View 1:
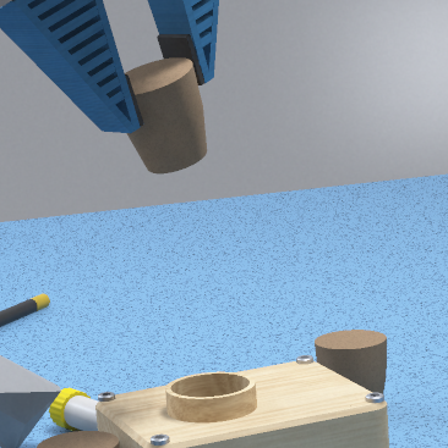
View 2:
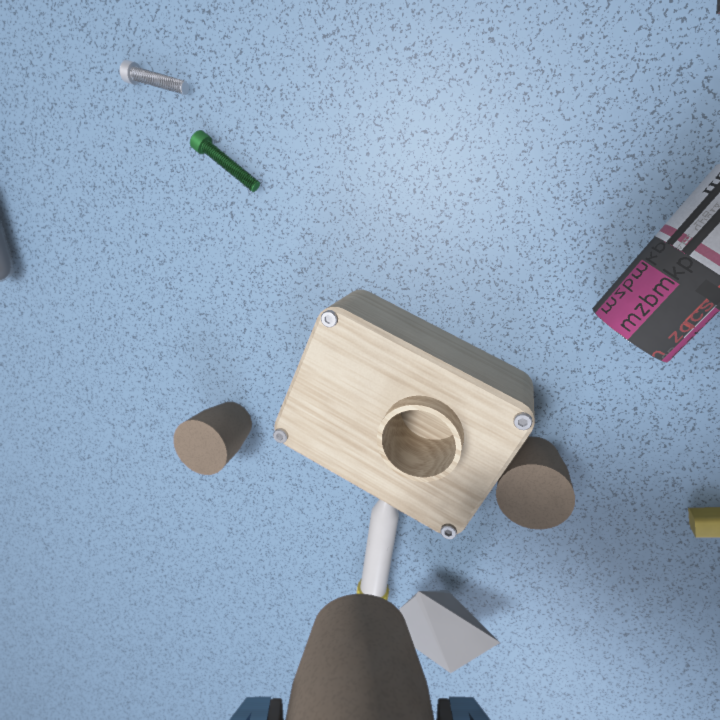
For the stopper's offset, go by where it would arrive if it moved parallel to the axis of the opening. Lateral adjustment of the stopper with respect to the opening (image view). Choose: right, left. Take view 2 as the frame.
Left
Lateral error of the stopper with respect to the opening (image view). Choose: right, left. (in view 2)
Right
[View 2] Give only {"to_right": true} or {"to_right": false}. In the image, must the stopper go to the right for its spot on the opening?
{"to_right": false}
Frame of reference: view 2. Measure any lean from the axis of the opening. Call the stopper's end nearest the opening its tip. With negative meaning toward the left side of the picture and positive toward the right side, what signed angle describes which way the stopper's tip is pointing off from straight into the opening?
-16°
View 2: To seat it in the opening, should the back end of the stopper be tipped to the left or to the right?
left
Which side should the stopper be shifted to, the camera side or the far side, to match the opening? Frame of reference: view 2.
The camera side, 3.8 mm.
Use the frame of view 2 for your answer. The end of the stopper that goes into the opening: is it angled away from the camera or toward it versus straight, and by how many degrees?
Away from the camera, 6°
